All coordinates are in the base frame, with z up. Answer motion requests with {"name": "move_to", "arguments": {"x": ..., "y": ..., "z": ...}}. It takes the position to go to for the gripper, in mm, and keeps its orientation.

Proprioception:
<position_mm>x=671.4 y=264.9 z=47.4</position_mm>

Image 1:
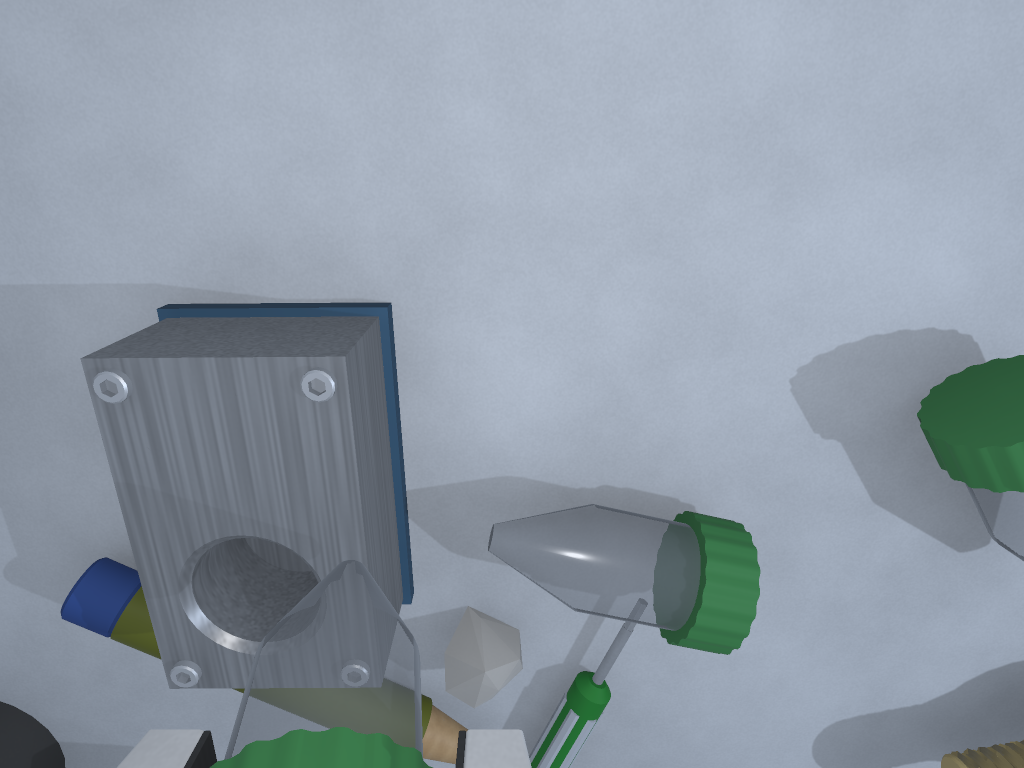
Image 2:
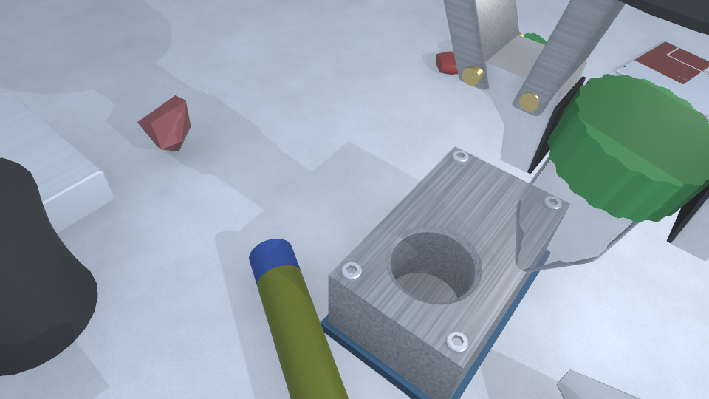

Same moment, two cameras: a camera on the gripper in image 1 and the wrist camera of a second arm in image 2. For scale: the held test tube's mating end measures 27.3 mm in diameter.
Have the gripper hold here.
{"name": "move_to", "arguments": {"x": 671.4, "y": 264.9, "z": 47.4}}
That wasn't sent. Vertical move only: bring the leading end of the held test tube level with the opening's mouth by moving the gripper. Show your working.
Now at x=671.4 y=264.9 z=47.4
Move by x=0.0 y=0.0 z=-8.3
x: 671.4 + 0.0 = 671.4
y: 264.9 + 0.0 = 264.9
z: 47.4 - 8.3 = 39.1
Answer: {"name": "move_to", "arguments": {"x": 671.4, "y": 264.9, "z": 39.1}}
